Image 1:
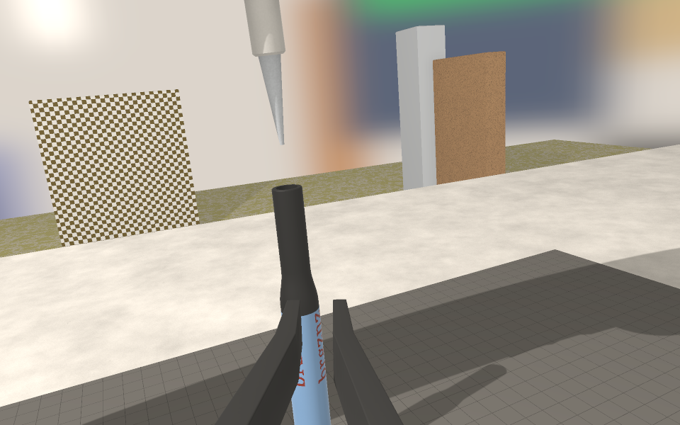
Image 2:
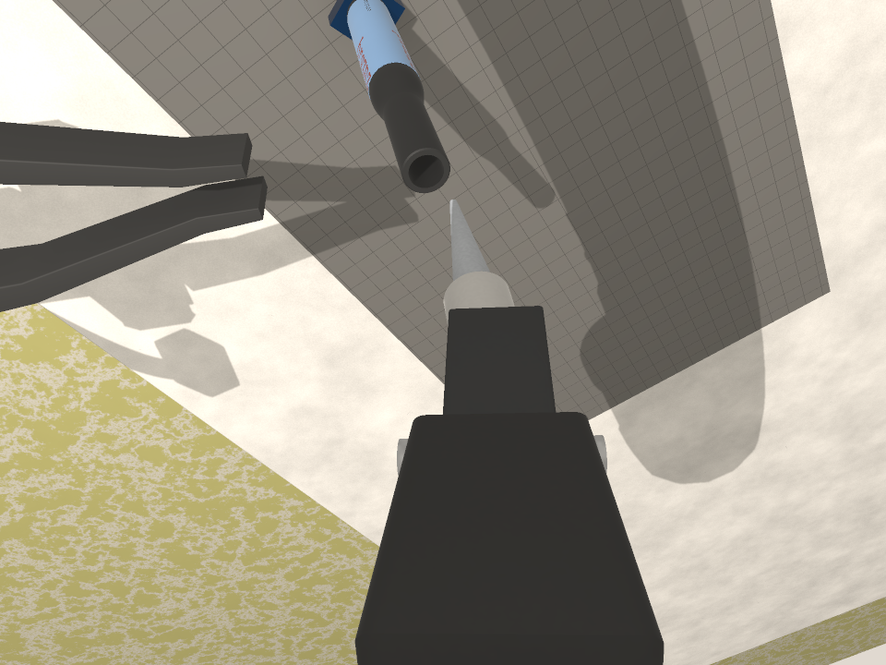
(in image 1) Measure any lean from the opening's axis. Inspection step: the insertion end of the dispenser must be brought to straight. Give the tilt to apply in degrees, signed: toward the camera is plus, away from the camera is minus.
5°
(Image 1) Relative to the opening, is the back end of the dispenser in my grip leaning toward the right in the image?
No
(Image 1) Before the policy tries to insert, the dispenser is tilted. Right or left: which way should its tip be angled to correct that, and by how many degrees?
Left, 2 degrees
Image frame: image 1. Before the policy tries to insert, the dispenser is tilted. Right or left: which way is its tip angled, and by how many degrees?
Right, 2 degrees
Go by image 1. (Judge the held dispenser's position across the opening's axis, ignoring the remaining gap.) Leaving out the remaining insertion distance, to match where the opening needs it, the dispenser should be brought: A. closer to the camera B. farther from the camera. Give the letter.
A
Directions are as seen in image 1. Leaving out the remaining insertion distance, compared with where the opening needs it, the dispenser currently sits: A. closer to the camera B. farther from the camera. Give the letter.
B
